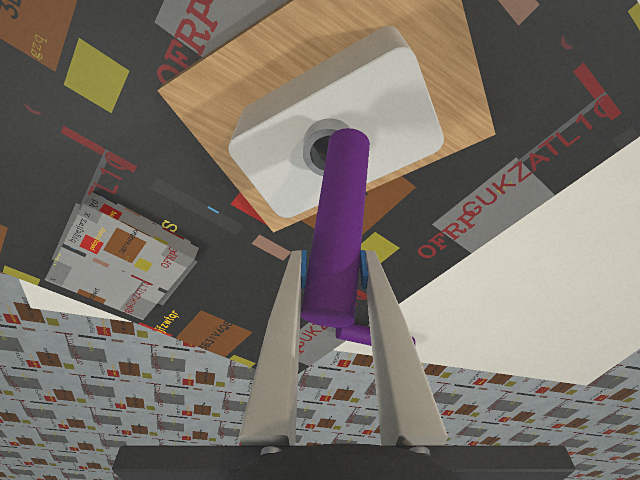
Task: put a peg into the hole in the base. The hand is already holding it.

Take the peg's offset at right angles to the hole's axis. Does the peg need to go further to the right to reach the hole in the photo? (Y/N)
N

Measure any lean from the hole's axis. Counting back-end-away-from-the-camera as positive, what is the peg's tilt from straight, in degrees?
18 degrees

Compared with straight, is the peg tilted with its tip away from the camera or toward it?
It's tilted with its tip toward the camera.

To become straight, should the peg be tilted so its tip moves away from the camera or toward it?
It should be tilted so its tip moves away from the camera.

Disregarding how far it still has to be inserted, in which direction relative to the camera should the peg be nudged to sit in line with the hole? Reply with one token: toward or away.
away

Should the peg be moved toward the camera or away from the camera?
away from the camera

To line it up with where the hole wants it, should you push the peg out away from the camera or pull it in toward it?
Push out

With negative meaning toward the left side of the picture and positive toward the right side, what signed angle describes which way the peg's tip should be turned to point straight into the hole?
-9°
